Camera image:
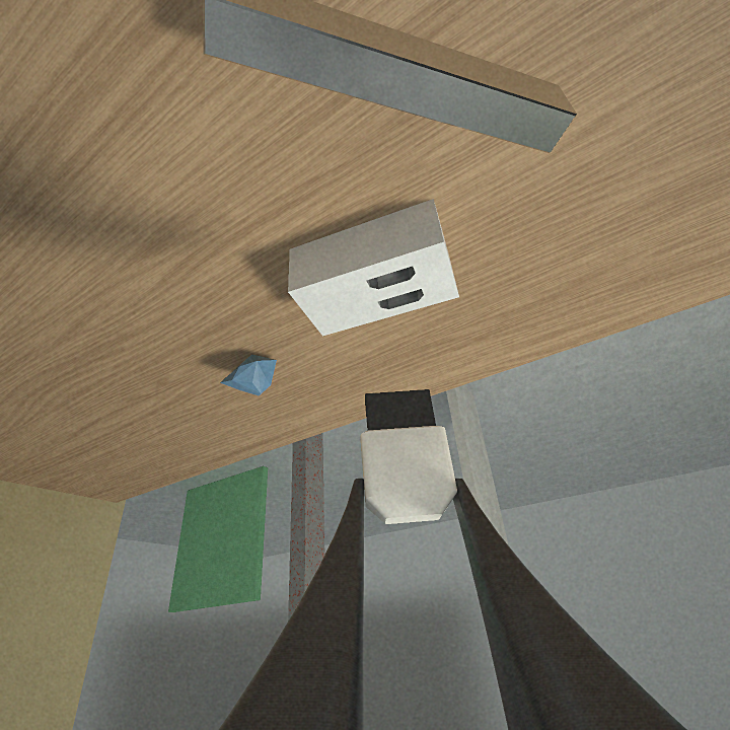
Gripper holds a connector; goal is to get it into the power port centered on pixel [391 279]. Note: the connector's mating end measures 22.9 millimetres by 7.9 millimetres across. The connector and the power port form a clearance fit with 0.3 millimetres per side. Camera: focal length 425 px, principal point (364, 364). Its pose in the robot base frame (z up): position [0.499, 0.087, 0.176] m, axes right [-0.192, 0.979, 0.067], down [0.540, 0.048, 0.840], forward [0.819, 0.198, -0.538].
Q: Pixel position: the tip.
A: (396, 396)
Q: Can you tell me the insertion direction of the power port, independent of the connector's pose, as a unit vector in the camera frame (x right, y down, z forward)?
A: [-0.07, -0.84, 0.54]
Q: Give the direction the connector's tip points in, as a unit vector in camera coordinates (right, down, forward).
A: [-0.08, -0.84, 0.54]
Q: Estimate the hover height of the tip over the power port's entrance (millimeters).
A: 73.2
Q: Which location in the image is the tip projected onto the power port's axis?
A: (410, 415)
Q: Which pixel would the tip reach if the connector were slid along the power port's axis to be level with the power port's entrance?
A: (379, 254)
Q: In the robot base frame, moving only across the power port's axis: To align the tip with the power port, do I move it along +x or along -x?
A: +x
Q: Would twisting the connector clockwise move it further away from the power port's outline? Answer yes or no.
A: Yes
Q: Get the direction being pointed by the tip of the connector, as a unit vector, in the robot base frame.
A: [0.01, -0.01, -1.00]
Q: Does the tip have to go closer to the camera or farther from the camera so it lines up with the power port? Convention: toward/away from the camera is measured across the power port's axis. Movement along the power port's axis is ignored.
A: farther
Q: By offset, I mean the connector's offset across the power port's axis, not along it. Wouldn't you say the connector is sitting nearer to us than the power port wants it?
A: Yes
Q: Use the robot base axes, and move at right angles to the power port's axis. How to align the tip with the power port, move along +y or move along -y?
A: +y
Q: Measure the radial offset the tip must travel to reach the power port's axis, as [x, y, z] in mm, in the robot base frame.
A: [14.7, 9.6, 0.0]
